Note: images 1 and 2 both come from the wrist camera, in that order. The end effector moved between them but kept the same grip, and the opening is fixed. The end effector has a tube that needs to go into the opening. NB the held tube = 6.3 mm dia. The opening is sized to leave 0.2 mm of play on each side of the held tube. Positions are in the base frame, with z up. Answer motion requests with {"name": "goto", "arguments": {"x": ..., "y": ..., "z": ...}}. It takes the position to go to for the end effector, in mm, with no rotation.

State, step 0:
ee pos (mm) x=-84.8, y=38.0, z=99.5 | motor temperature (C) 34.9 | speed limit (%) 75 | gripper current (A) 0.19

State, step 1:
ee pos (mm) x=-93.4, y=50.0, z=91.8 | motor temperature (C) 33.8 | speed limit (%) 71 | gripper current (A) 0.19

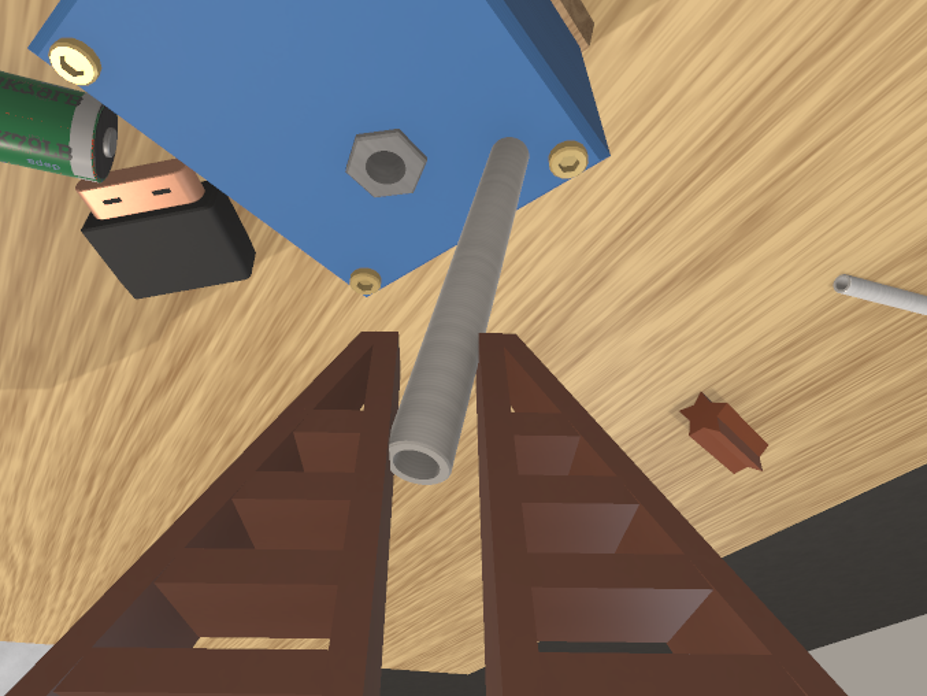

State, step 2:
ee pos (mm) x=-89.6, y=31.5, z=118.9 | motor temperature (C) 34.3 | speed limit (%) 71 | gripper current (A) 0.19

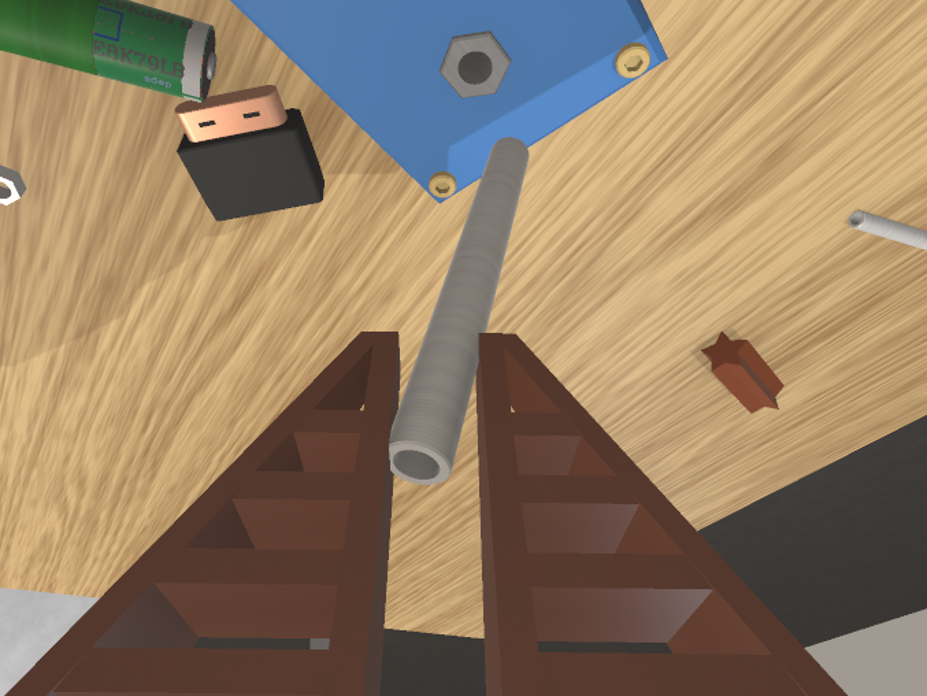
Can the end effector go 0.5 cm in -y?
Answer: {"name": "goto", "arguments": {"x": -89.6, "y": 26.5, "z": 118.9}}

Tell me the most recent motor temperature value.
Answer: 34.3 C

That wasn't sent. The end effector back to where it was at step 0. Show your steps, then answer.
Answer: Now at x=-89.6, y=31.5, z=118.9
Move by x=4.8, y=6.5, z=-19.4
x: -89.6 + 4.8 = -84.8
y: 31.5 + 6.5 = 38.0
z: 118.9 - 19.4 = 99.5
=> {"name": "goto", "arguments": {"x": -84.8, "y": 38.0, "z": 99.5}}
